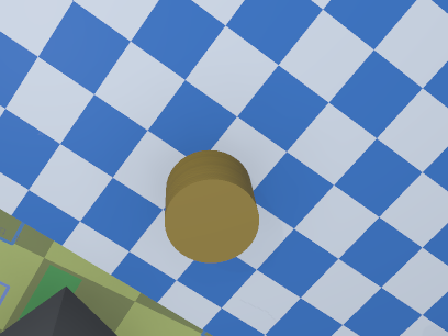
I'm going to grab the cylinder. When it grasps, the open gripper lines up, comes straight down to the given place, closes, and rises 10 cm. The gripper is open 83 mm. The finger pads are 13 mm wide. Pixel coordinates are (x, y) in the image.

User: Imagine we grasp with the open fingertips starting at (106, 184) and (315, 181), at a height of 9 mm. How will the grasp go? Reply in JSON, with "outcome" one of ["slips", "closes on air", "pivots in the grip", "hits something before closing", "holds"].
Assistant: {"outcome": "holds"}
